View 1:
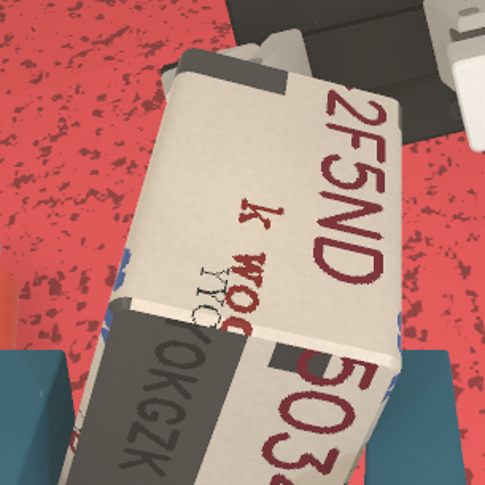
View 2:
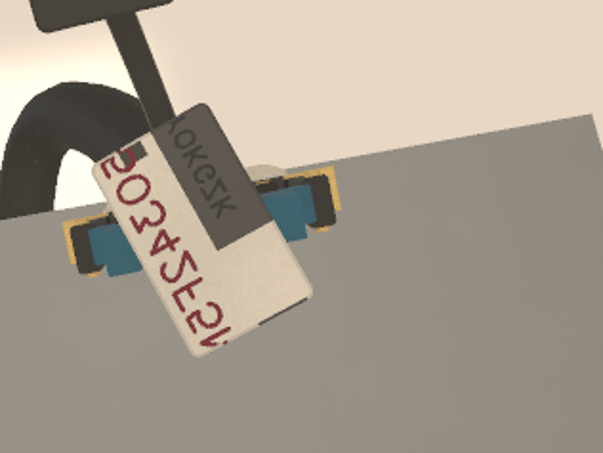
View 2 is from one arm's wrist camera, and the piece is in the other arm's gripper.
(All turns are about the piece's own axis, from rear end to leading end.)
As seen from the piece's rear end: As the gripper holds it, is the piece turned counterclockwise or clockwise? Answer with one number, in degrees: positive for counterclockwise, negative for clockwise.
-17.9
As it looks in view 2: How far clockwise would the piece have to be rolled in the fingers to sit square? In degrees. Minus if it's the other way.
17.9
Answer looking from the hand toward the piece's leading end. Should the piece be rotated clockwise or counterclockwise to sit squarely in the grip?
Counterclockwise
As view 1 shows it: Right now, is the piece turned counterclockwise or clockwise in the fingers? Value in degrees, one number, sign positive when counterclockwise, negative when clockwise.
-17.9
